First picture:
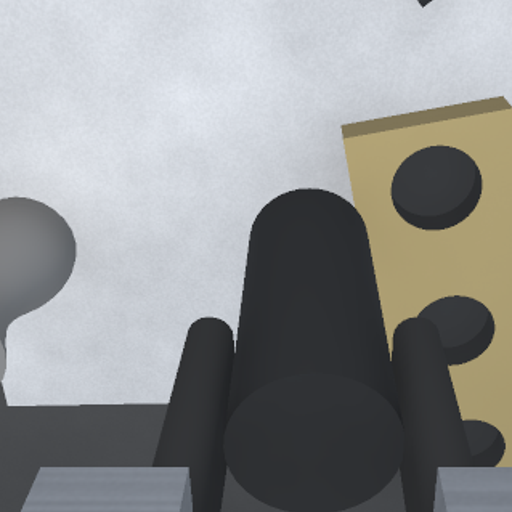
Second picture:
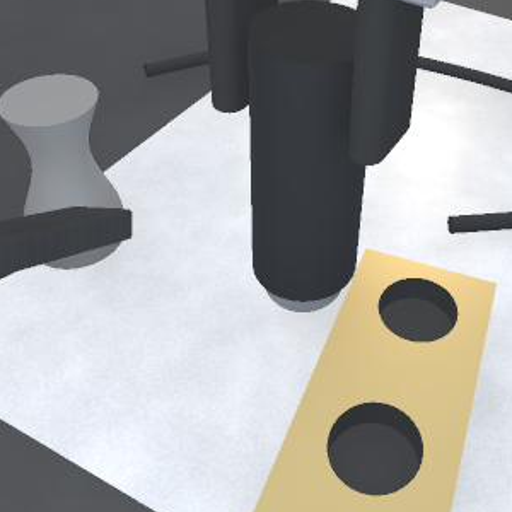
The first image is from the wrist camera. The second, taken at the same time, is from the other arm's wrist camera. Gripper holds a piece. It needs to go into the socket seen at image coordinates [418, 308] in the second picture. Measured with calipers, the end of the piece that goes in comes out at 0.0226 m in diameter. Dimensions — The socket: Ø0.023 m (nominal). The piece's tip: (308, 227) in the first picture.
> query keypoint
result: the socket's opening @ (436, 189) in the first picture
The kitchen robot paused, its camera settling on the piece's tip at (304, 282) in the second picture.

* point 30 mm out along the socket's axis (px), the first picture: (457, 241)
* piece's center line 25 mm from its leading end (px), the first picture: (309, 274)
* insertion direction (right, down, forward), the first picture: [-0.01, -0.47, 0.88]
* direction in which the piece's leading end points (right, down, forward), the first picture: [-0.02, -0.47, 0.88]
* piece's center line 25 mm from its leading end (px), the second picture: (306, 219)
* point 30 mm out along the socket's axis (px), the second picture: (430, 233)
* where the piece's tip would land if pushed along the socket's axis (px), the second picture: (303, 287)
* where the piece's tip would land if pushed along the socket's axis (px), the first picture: (308, 224)
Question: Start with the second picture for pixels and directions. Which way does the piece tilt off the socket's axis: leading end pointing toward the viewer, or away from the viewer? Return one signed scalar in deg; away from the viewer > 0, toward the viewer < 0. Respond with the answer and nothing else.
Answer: 0
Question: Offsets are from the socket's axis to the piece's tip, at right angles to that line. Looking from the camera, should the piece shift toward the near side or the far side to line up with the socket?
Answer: Near side
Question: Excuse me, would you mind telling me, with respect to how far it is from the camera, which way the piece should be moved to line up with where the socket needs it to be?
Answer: Nearer the camera
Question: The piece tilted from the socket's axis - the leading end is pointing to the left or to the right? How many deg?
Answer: 0°
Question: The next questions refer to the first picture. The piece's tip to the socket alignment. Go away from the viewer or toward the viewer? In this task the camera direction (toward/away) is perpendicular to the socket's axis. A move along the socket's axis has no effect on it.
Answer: toward
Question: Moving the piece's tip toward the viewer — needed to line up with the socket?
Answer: yes
